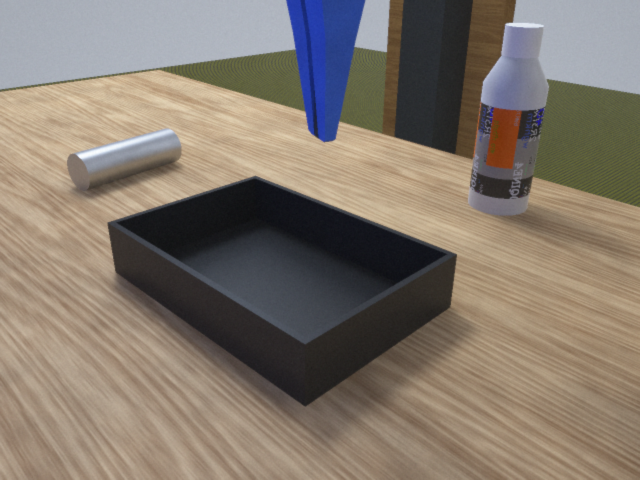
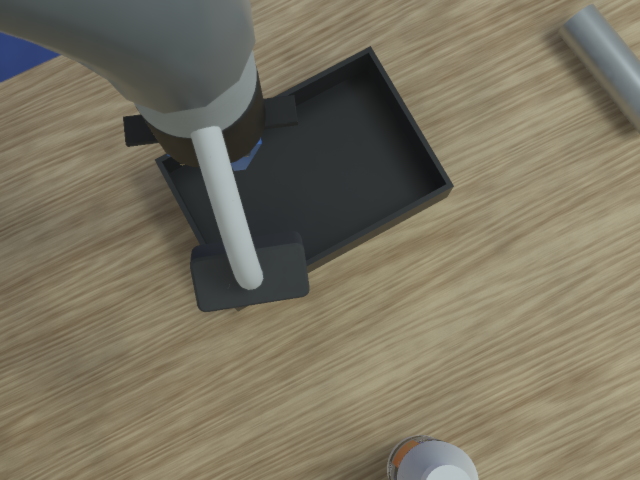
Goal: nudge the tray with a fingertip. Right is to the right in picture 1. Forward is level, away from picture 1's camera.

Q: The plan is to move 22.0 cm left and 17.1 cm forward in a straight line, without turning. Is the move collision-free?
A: Yes
